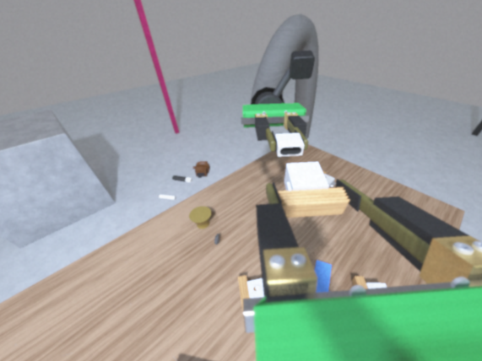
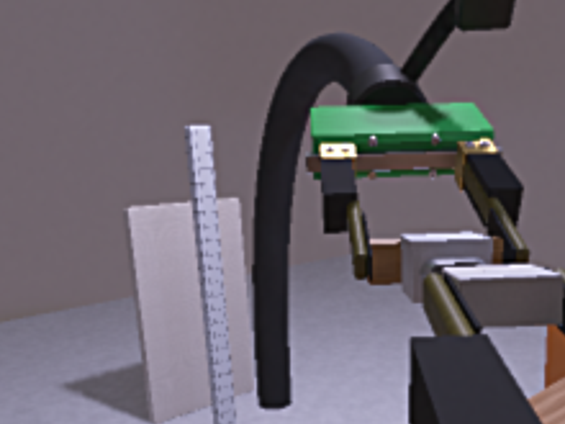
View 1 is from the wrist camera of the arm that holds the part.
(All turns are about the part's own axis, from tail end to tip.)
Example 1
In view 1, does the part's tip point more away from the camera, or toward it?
away
